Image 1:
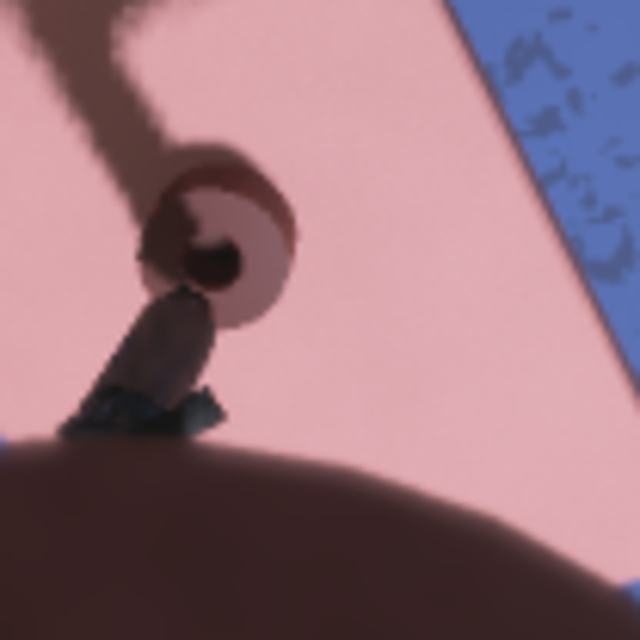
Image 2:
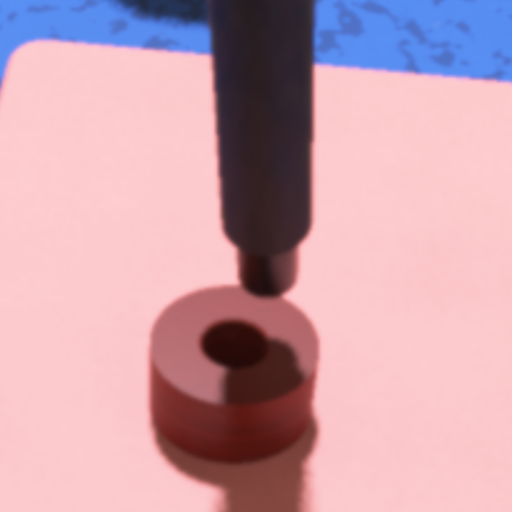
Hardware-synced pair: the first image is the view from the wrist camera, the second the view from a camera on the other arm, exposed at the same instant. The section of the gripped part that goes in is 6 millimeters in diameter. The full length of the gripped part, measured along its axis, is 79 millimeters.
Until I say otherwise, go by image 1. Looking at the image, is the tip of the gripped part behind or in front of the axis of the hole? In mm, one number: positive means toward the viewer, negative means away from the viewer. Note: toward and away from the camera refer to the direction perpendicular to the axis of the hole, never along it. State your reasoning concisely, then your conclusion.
Image 1: tip at [186, 312], hole at [211, 262]
Image 2: tip at [268, 276], hole at [234, 343]
Let g be the gap along the axis, d the offset away from image 1's camera, and s the offset to the right in image 1
s ≈ -0.5 mm
In image 1 it looks 6.1 mm out along the axis: 0.42 g + 0.91 d = 6.1
In image 2 it looks 6.6 mm out along the axis: 0.72 g + 0.44 d + 0.53 s = 6.6
Solving: g = 7.6 mm, d = 3.2 mm
Final answer: -3.2
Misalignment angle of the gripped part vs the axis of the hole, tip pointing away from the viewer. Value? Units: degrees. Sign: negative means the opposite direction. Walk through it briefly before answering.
If it were straight, the gripped part would be seen about 27° from end-on
It's seen about 19° from end-on
Its tail end leans 27 - 19 = 8° toward the viewer, so its tip points away from the viewer
Final answer: 8
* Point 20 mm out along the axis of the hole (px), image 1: [181, 340]
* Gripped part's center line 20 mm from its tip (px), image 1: [154, 372]
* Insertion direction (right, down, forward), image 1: [0.29, -0.43, 0.85]
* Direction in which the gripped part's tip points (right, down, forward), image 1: [0.29, -0.30, 0.91]
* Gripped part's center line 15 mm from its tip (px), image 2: [265, 161]
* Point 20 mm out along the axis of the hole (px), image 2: [246, 181]
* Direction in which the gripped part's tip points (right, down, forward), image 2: [0.05, 0.48, 0.87]
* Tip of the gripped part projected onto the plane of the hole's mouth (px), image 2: [263, 333]
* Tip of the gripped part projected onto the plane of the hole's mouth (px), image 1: [198, 284]
